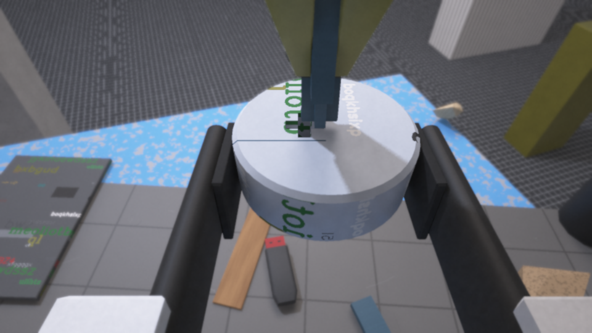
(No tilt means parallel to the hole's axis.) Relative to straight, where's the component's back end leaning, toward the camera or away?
It's leaning away from the camera.
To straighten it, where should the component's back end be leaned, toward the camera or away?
It should be leaned toward the camera.
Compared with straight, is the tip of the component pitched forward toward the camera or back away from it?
The tip is pitched forward toward the camera.
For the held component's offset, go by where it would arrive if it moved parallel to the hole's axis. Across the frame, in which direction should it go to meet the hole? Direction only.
left
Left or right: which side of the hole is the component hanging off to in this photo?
right
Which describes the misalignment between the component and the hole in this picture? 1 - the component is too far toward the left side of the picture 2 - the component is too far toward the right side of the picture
2
